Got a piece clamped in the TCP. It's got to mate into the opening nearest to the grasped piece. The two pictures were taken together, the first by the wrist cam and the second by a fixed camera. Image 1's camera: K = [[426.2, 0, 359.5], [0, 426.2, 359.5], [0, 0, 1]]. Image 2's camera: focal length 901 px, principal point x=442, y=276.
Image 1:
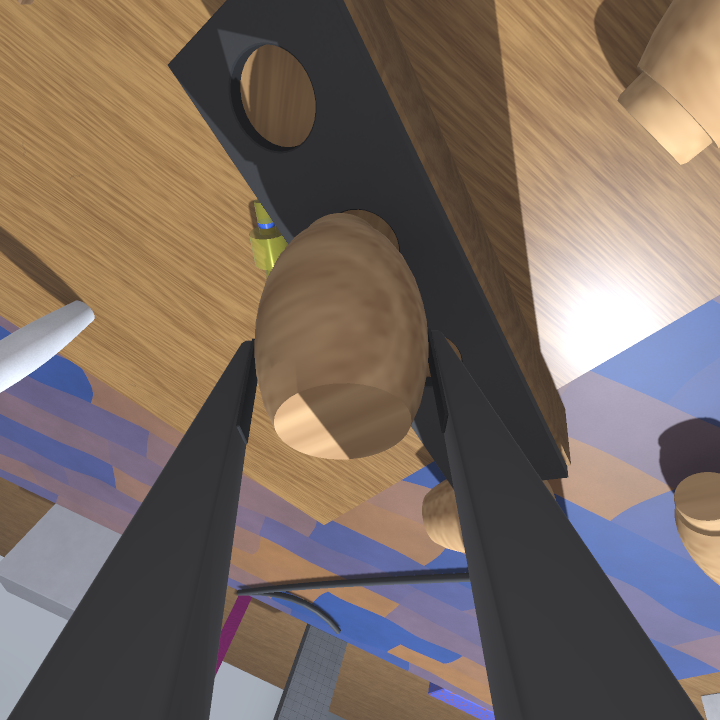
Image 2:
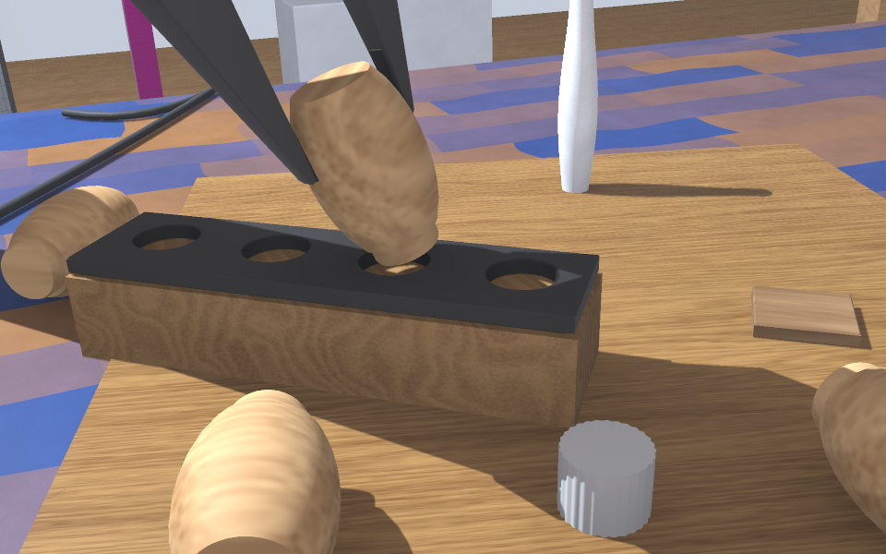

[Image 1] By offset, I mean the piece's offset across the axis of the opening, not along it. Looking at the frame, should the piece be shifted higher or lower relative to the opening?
Lower
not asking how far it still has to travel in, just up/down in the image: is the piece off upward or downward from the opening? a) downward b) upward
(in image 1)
b
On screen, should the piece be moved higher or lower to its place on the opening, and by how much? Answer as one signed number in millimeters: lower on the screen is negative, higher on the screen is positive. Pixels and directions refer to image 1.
-1.9 mm
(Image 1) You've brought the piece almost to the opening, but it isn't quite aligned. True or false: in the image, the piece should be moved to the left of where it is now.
False
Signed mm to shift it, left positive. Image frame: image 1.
-5.1 mm
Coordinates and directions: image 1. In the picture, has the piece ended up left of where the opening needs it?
Yes
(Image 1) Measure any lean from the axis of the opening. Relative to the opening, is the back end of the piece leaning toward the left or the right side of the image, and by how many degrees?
Toward the right side, 18 degrees
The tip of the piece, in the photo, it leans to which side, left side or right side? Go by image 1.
left
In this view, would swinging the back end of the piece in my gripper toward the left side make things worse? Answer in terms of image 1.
No
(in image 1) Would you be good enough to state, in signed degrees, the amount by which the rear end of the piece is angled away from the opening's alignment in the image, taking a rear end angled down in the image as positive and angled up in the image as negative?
+9°
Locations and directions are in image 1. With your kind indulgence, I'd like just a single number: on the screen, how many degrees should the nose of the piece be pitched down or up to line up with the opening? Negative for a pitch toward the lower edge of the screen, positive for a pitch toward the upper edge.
-9°
